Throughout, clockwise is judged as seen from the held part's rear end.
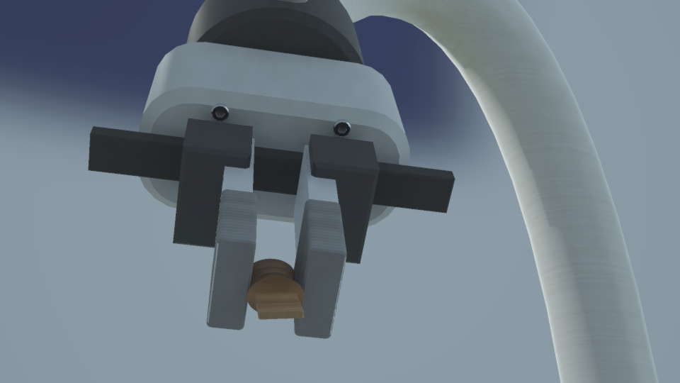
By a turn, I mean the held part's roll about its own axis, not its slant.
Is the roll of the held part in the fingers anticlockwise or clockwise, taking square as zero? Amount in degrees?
8 degrees clockwise

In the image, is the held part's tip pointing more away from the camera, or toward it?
toward
